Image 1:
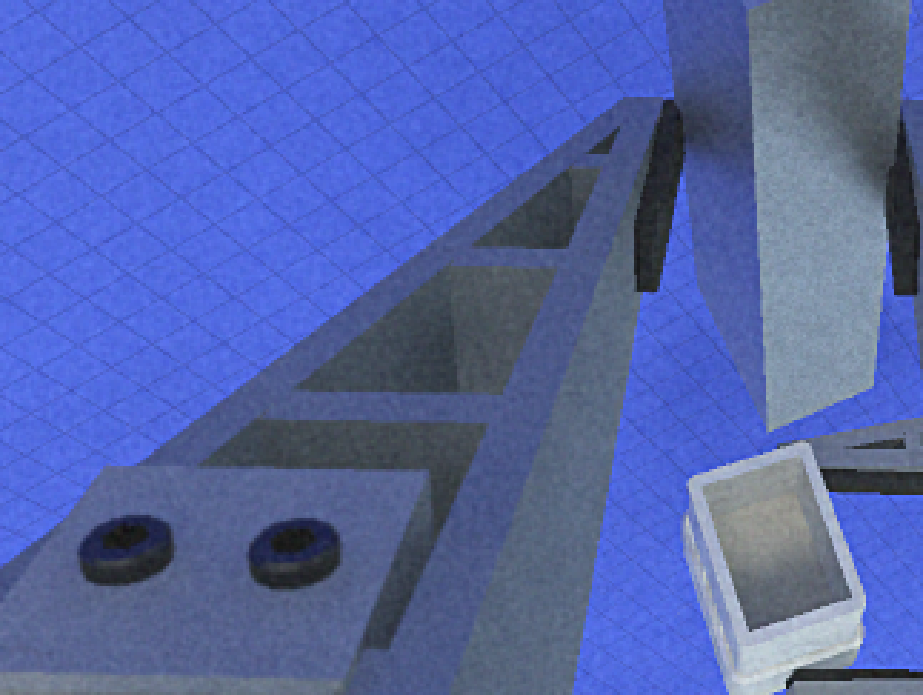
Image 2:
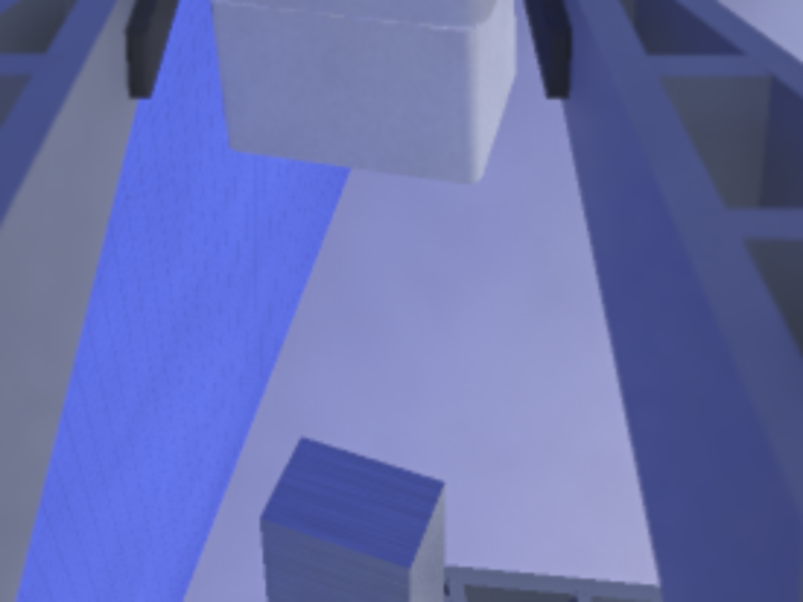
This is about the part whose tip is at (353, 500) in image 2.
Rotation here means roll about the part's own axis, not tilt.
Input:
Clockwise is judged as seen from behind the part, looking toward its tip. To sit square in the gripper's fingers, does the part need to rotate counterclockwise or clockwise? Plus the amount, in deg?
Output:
clockwise, 26°
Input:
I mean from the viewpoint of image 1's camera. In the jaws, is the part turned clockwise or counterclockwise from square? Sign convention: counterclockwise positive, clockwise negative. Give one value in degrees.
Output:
26
